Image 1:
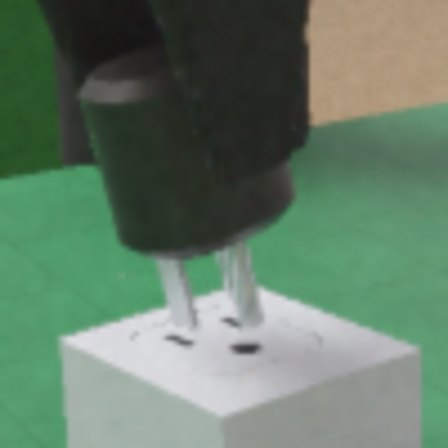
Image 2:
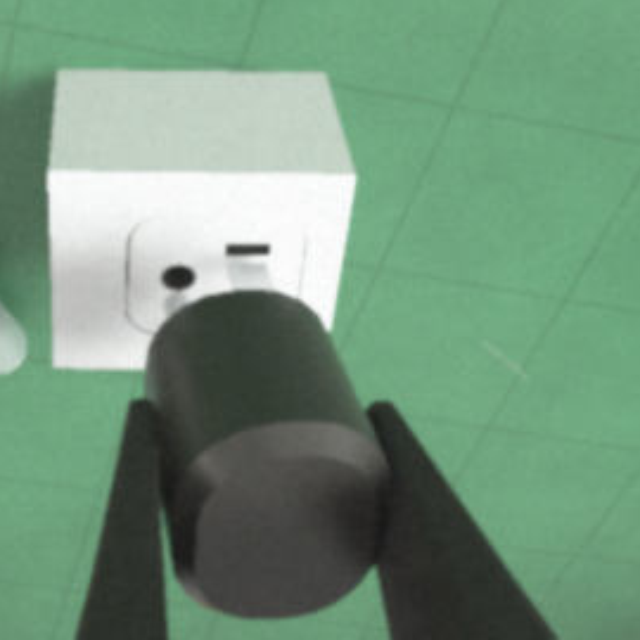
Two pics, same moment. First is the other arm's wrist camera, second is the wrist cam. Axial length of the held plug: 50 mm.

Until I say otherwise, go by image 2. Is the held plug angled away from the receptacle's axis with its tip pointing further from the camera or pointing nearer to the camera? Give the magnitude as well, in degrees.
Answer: 8.4° further
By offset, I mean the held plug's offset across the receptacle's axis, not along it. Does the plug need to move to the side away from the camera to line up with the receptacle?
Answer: No
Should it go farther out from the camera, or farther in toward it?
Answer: Farther in toward the camera, 1.4 mm.
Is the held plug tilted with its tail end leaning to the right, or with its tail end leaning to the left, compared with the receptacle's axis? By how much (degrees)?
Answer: 6.8° right
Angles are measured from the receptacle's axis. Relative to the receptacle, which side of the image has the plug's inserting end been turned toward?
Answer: Left
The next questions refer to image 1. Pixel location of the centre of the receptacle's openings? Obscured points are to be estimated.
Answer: (225, 339)
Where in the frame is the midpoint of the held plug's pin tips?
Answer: (232, 318)
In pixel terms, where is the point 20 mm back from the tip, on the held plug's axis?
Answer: (206, 215)
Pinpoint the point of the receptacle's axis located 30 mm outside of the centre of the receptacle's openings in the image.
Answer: (217, 177)
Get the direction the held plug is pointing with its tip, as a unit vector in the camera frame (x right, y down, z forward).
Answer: [0.26, 0.92, 0.28]
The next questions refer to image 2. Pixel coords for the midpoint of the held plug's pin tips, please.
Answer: (213, 300)
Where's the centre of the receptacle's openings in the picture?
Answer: (214, 278)
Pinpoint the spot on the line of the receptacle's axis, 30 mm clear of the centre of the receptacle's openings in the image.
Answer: (229, 426)
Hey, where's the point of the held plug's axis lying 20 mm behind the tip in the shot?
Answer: (237, 381)
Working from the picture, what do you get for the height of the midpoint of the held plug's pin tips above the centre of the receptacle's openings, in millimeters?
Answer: 3.6
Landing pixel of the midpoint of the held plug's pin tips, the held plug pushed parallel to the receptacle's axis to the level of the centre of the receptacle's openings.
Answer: (211, 284)
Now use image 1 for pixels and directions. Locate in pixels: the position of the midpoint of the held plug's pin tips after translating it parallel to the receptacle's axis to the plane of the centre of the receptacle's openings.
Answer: (233, 337)
